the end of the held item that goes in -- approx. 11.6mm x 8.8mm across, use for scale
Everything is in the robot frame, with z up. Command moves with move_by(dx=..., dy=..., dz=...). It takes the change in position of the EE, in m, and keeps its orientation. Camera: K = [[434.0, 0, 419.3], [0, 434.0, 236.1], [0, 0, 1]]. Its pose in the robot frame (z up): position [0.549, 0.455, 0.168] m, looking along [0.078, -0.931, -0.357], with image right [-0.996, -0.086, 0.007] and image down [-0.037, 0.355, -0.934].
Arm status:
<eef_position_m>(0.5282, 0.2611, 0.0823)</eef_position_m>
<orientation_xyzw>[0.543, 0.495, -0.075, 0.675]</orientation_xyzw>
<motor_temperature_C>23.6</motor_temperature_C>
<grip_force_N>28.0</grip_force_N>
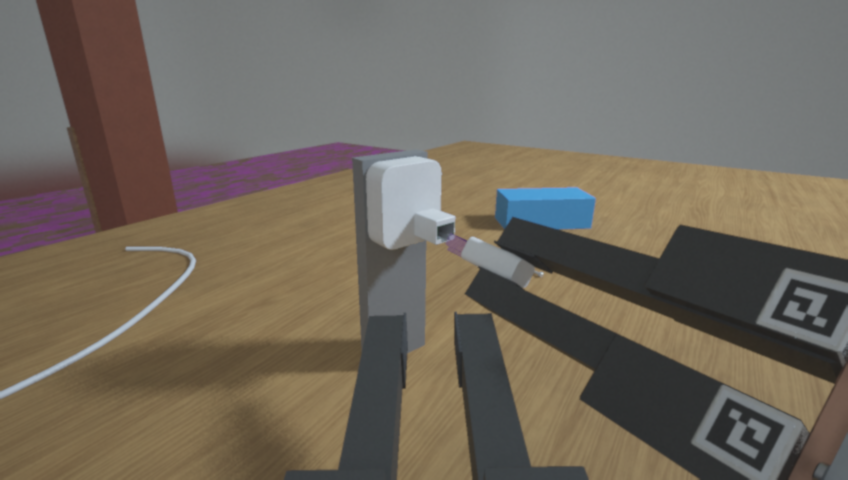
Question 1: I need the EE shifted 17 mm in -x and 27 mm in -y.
move_by(dx=-0.0170, dy=-0.0270, dz=0.0000)
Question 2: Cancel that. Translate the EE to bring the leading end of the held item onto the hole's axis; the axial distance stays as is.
move_by(dx=-0.0030, dy=-0.0029, dz=0.0024)
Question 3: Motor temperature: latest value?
23.6 C
